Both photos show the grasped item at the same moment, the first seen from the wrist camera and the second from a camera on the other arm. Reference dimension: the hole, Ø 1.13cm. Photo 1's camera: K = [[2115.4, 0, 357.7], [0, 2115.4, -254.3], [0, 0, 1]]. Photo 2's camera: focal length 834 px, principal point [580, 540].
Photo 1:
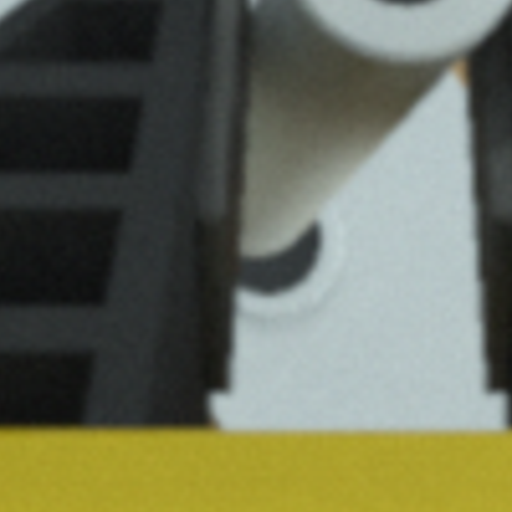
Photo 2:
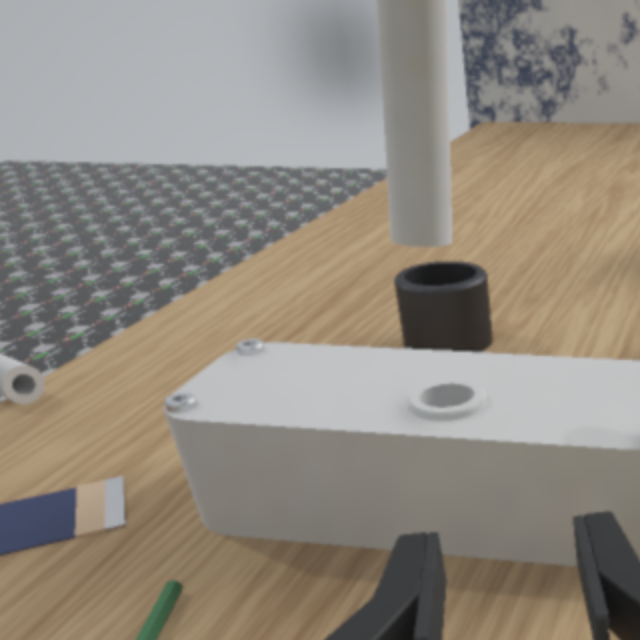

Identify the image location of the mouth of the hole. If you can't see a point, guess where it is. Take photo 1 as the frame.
[268, 241]
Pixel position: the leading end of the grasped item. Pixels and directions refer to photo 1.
[254, 193]
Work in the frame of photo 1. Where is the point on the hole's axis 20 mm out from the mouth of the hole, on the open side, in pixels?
[260, 222]
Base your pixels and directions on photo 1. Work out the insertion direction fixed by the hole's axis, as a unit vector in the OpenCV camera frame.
[0.00, 0.31, 0.95]
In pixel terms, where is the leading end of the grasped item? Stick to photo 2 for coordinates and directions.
[421, 240]
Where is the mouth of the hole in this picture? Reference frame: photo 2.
[446, 395]
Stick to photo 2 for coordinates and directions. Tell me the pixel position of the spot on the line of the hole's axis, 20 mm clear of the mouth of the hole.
[434, 298]
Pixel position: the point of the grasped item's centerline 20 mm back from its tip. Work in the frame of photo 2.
[416, 119]
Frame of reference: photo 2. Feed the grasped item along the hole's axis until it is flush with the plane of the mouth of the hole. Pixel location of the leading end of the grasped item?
[441, 393]
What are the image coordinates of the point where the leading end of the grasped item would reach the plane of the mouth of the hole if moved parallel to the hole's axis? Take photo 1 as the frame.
[268, 225]
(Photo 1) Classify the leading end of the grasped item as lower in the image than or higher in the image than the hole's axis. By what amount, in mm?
2 mm higher
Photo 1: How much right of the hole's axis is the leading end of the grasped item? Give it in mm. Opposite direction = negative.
0
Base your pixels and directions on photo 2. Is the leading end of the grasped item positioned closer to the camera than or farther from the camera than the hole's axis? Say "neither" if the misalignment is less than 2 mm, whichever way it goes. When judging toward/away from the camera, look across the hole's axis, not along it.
neither
